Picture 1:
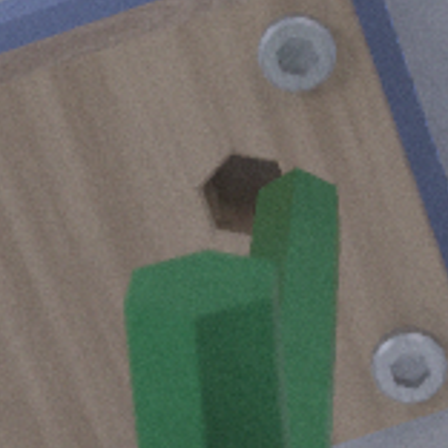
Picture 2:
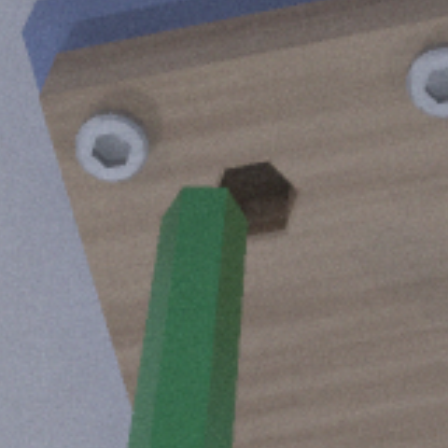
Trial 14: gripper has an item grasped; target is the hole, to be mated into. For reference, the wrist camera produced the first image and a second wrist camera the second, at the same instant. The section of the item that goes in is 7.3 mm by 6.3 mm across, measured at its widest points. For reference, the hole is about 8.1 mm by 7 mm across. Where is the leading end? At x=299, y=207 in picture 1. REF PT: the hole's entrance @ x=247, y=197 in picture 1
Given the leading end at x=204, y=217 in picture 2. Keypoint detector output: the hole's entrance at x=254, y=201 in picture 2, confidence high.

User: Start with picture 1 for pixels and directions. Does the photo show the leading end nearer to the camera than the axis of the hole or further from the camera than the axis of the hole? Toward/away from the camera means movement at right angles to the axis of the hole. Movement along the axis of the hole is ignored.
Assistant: nearer

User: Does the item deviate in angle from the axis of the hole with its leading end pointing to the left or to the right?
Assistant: right

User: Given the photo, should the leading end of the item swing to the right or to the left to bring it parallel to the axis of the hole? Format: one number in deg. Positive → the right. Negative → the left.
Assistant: -4

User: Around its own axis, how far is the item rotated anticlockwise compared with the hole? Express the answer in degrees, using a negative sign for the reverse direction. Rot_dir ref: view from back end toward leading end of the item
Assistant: -15

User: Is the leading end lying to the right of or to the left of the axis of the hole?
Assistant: right

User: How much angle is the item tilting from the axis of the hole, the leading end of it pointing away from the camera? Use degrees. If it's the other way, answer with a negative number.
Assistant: -1
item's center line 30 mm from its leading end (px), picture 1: x=283, y=379
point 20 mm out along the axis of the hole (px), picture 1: x=247, y=287
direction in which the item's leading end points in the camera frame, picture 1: [0.05, -0.24, 0.97]
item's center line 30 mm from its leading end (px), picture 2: x=183, y=419
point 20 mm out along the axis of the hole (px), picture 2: x=243, y=301
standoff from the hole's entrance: 13 mm
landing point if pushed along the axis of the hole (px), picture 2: x=215, y=154
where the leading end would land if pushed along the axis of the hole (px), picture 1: x=295, y=153
